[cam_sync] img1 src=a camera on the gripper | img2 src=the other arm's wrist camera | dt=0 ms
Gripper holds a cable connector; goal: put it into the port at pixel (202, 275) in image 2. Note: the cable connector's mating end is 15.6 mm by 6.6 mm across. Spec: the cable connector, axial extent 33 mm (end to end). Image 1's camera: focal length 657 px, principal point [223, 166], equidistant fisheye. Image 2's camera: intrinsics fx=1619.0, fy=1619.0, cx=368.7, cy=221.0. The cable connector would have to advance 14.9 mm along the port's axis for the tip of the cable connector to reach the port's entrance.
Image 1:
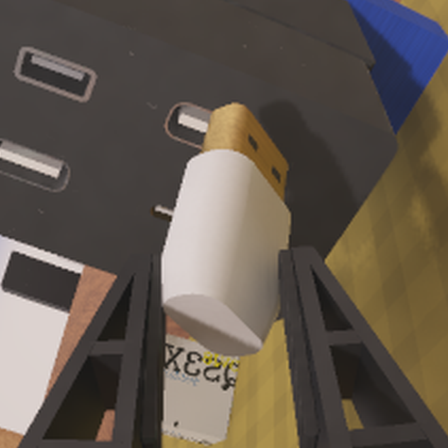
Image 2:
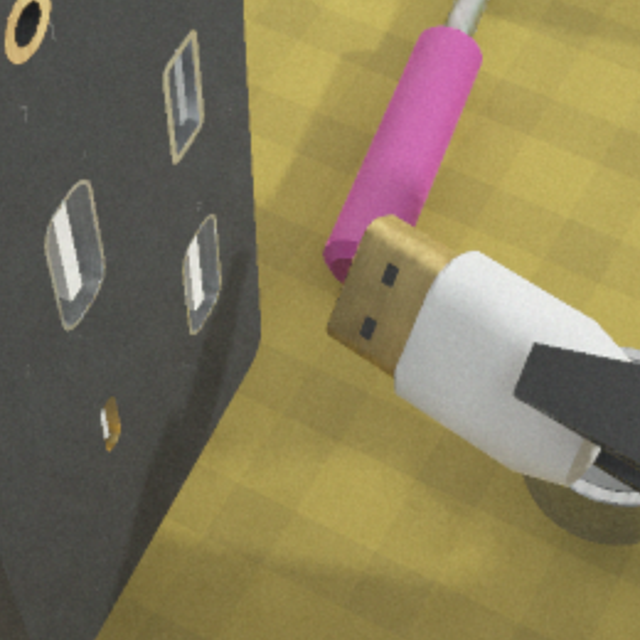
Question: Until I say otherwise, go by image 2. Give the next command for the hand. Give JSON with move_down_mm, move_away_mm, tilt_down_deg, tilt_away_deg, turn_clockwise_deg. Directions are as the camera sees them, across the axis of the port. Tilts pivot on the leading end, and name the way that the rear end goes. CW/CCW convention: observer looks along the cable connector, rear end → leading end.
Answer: {"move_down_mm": 6.3, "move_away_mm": -7.3, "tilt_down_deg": -11, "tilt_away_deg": 11, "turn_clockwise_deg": -36}
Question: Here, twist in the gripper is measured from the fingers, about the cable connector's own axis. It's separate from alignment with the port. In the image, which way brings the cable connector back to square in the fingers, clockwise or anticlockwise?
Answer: clockwise
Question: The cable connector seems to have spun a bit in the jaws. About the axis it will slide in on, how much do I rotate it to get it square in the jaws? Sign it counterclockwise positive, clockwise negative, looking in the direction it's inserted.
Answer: -31°
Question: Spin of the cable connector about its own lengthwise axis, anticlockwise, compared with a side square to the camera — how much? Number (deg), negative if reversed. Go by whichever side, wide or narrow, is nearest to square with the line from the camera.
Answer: 25
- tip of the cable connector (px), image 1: [250, 141]
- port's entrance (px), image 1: [212, 132]
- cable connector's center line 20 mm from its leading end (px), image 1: [229, 246]
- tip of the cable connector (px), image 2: [359, 274]
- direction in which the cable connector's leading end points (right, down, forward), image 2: [-0.78, -0.48, 0.40]
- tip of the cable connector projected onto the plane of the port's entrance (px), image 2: [240, 230]
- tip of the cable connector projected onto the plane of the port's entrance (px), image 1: [248, 95]
